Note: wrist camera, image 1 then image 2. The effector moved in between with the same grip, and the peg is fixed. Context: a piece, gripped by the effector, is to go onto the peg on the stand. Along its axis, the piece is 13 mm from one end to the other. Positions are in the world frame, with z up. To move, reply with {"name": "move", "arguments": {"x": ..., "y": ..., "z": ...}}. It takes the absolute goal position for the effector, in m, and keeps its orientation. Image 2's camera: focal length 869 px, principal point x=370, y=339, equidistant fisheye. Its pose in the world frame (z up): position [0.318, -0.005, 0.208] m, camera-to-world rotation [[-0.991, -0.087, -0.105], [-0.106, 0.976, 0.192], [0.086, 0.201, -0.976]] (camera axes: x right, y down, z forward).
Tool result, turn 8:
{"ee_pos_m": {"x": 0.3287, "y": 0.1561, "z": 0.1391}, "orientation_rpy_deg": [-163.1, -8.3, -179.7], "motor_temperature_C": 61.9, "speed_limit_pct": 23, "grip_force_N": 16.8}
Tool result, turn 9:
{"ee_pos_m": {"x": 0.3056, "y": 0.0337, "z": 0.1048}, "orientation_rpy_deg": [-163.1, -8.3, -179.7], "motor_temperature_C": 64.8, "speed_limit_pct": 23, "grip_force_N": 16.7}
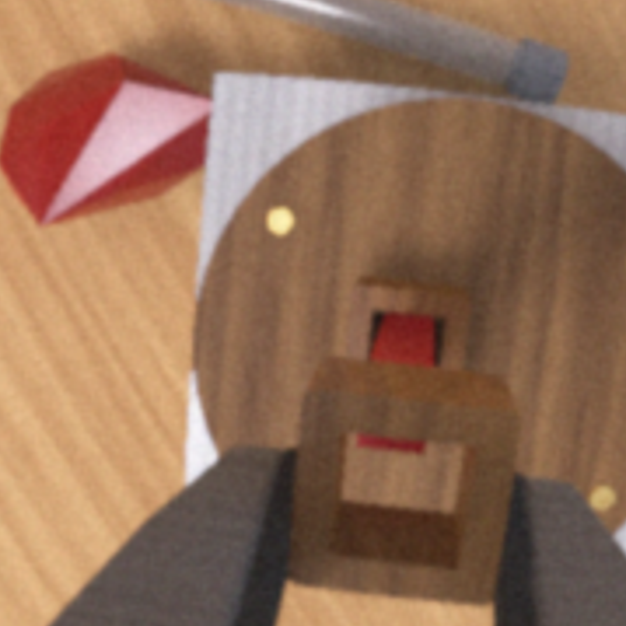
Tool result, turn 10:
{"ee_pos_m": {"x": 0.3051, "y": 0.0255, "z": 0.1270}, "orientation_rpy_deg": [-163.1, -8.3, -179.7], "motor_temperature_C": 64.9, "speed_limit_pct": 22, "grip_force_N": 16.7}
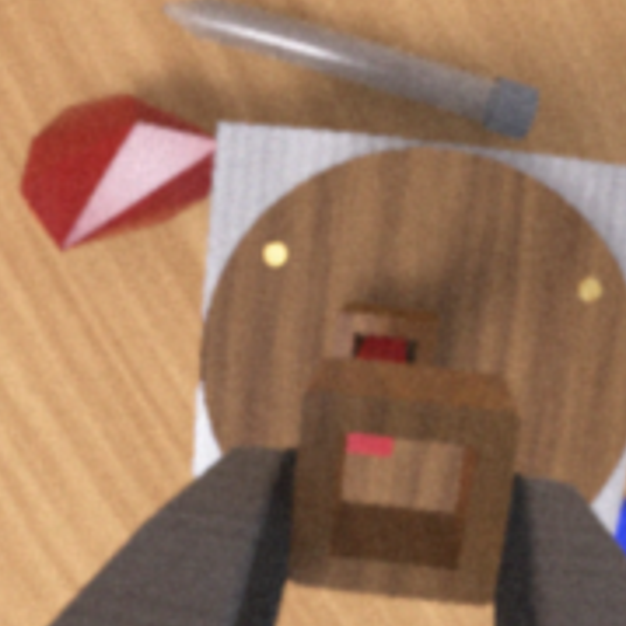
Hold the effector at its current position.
{"name": "move", "arguments": {"x": 0.3051, "y": 0.0255, "z": 0.1270}}
